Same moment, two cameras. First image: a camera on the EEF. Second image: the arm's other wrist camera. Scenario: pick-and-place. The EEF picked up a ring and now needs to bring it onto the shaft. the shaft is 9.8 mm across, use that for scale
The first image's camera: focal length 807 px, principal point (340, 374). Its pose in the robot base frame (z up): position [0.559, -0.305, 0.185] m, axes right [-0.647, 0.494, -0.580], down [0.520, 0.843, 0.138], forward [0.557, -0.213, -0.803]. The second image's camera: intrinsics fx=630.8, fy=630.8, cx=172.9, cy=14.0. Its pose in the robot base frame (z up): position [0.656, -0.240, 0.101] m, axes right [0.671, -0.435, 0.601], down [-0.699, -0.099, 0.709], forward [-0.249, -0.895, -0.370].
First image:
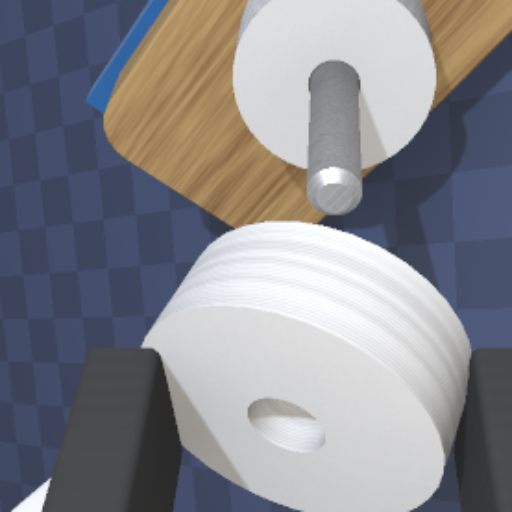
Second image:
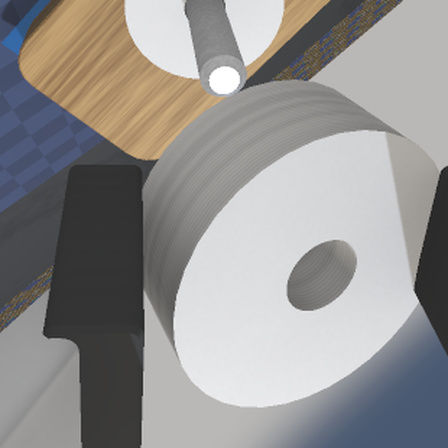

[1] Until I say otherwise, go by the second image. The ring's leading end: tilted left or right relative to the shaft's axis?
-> left
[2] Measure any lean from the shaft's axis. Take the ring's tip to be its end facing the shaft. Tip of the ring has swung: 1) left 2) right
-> 1
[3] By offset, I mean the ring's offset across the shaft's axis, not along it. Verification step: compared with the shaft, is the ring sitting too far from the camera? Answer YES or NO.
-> YES
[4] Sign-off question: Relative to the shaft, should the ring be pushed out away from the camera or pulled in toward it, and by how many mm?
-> In toward the camera, 2.0 mm
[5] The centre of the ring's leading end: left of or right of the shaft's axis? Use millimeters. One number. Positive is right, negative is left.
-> 0.5
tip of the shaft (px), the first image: (334, 198)
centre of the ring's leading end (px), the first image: (327, 340)
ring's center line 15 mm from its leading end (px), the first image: (287, 422)
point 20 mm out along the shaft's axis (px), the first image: (334, 273)
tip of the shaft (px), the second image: (224, 80)
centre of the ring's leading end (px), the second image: (261, 206)
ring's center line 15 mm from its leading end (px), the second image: (319, 273)
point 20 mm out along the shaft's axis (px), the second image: (239, 135)
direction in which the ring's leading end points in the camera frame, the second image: [-0.38, -0.31, 0.87]
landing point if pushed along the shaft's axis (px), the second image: (228, 88)
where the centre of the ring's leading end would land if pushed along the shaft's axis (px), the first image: (328, 189)
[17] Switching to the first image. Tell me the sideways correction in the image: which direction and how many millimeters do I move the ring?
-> Right, 1.0 mm
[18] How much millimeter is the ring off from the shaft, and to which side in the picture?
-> 1.0 mm to the left
